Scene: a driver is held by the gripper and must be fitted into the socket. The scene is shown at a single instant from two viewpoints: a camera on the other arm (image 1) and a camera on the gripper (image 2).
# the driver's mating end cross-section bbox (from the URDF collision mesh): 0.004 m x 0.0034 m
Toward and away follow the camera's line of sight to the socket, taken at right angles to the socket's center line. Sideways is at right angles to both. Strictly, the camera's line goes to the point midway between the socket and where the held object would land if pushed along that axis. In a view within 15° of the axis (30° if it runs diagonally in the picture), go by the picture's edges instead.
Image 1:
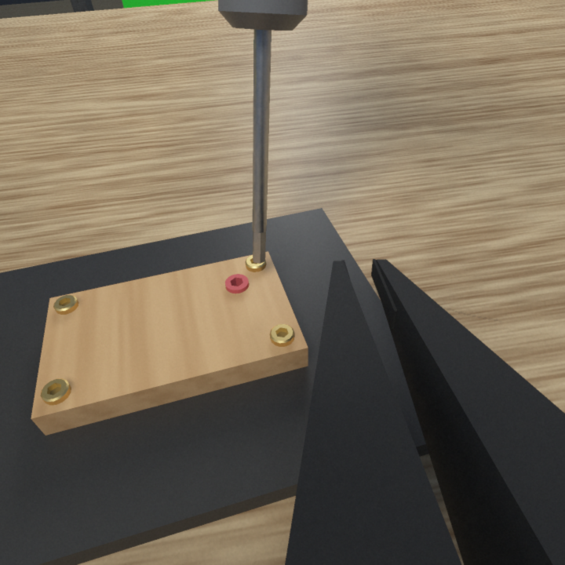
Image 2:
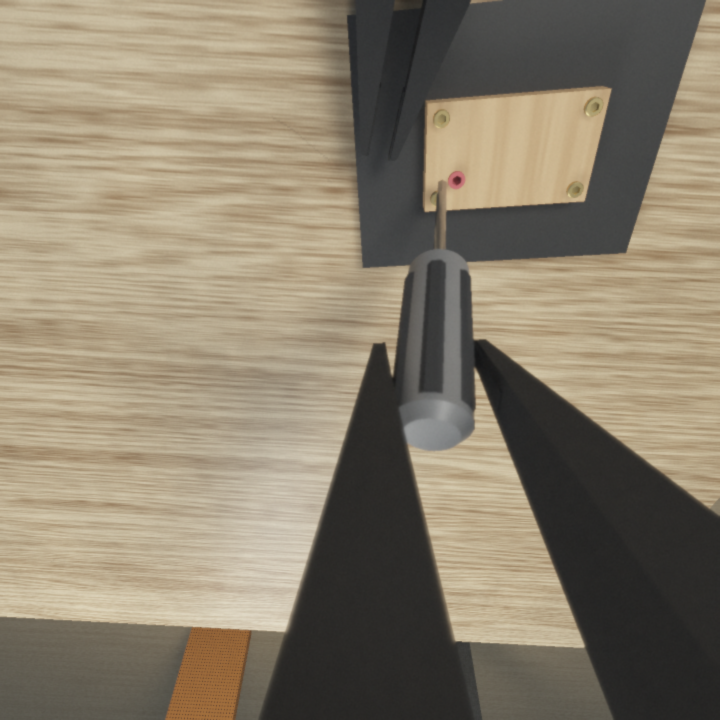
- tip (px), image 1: (258, 260)
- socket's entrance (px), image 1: (236, 281)
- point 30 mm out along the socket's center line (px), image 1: (223, 197)
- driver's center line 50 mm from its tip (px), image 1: (261, 73)
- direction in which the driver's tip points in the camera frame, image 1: [-0.04, 0.85, 0.53]
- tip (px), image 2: (442, 183)
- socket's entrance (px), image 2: (456, 180)
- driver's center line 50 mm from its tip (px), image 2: (439, 253)
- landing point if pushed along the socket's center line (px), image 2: (439, 178)
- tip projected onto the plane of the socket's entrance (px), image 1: (260, 279)
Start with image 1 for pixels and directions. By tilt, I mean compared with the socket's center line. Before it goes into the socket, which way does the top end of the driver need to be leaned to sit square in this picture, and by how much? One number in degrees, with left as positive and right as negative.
7°
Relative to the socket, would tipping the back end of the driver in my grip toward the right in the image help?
No
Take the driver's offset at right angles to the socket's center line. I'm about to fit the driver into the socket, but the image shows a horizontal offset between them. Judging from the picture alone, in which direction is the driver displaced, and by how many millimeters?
Right, 7.4 mm.
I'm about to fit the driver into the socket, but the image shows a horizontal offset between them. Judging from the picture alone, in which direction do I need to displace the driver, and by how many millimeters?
Left, 7.4 mm.
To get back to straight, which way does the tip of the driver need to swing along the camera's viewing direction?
Away from the camera
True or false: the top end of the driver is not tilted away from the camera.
False
